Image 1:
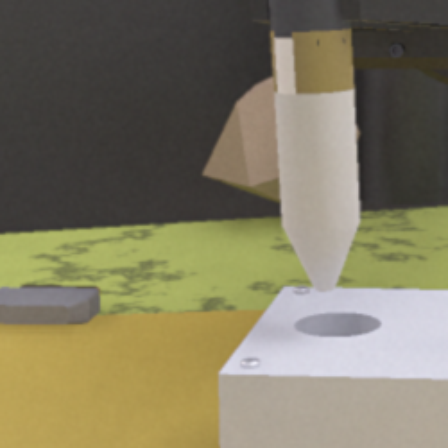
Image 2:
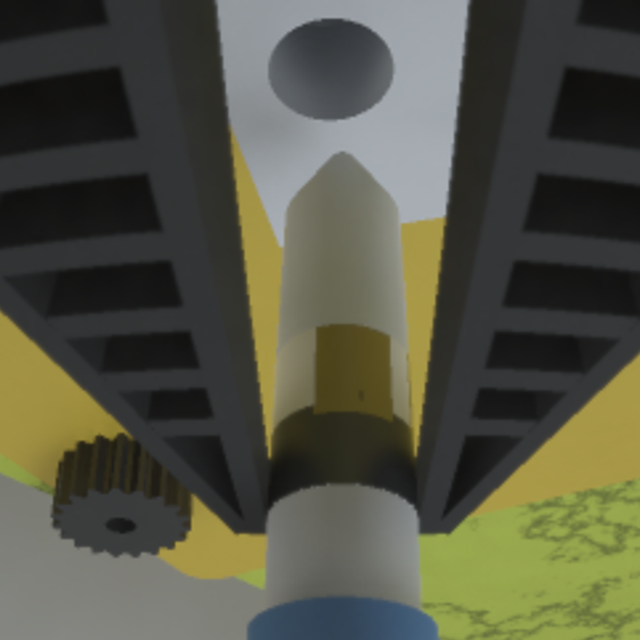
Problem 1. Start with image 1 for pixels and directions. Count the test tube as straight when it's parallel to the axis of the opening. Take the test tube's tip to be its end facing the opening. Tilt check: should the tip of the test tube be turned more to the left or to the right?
left

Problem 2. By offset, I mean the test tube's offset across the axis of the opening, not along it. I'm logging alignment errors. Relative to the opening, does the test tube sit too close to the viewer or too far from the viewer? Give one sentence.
It sits too close to the viewer.

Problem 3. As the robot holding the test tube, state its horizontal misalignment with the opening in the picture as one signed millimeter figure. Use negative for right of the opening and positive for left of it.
+3.0 mm

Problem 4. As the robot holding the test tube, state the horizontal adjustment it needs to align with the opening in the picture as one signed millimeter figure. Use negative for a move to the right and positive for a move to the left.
-3.0 mm
